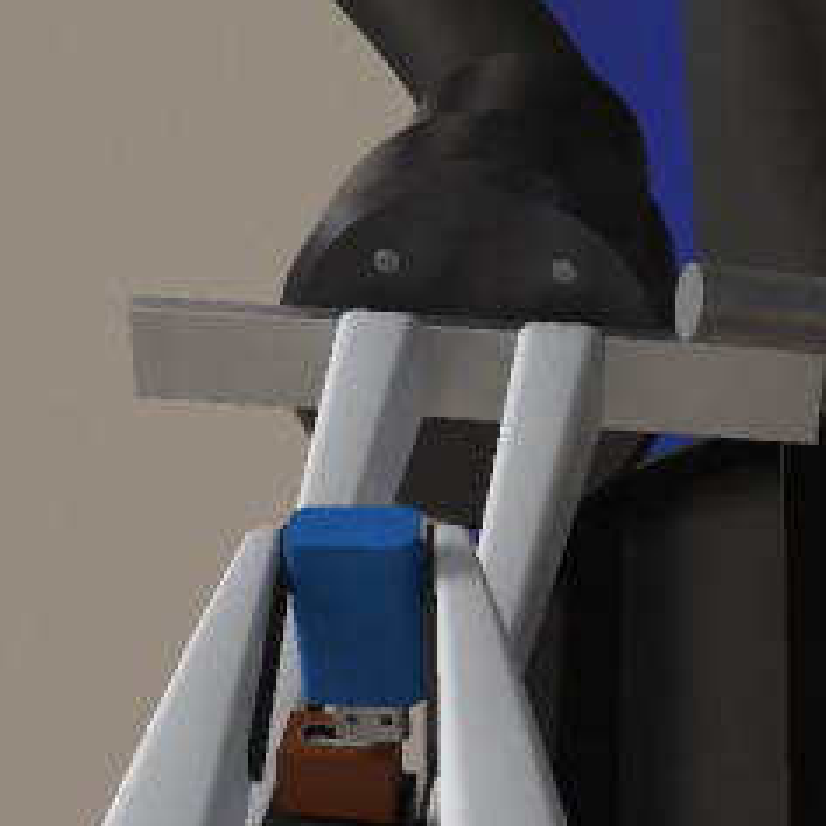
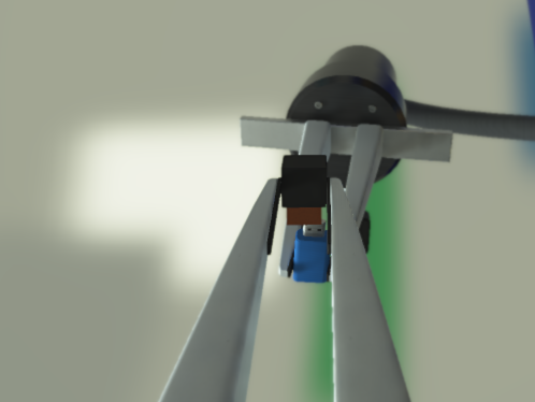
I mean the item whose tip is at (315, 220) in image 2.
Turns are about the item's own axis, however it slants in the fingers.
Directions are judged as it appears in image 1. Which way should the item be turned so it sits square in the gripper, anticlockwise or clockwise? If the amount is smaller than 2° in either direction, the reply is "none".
Anticlockwise
